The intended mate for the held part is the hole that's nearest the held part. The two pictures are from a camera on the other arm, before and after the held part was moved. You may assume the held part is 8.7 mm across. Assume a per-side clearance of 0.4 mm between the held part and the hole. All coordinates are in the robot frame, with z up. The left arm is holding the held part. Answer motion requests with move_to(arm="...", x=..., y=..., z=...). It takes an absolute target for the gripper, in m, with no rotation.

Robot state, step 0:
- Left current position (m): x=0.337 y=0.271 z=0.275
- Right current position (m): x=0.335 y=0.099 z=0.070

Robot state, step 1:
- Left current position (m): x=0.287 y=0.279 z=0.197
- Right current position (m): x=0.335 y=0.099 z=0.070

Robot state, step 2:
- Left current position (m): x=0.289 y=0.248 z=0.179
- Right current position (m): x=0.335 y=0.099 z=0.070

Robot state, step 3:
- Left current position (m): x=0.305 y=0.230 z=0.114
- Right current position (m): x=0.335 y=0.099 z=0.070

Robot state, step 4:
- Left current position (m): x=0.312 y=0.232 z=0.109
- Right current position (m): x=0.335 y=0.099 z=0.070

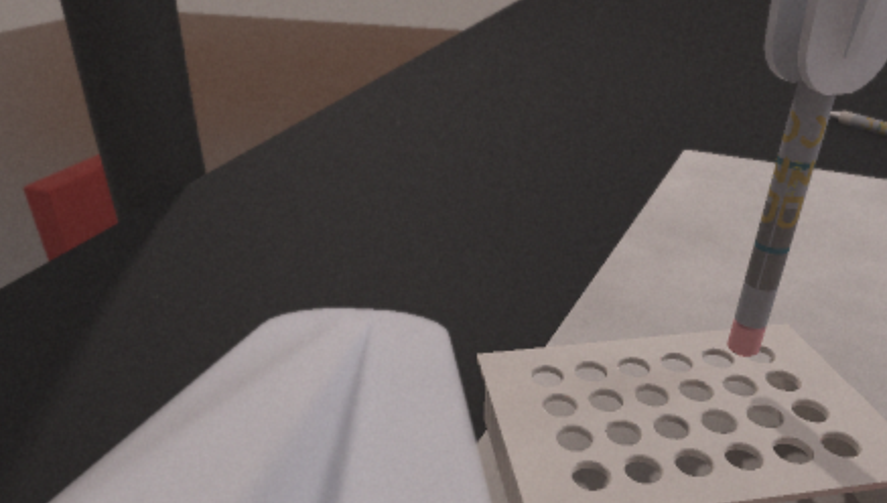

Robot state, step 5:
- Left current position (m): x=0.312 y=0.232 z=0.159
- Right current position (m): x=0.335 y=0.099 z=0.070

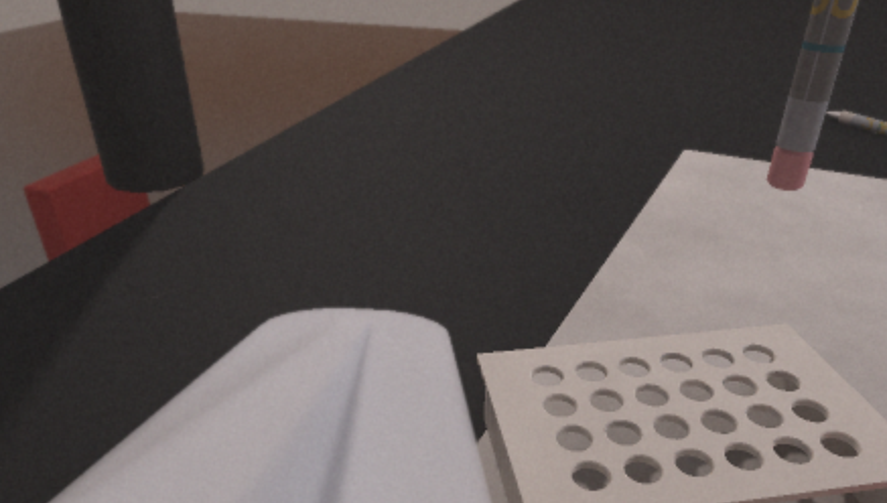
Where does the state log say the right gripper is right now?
x=0.335 y=0.099 z=0.070

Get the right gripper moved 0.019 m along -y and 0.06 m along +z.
move_to(arm="right", x=0.335, y=0.080, z=0.130)

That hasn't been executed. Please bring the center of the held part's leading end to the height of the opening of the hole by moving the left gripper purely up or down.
move_to(arm="left", x=0.312, y=0.232, z=0.098)
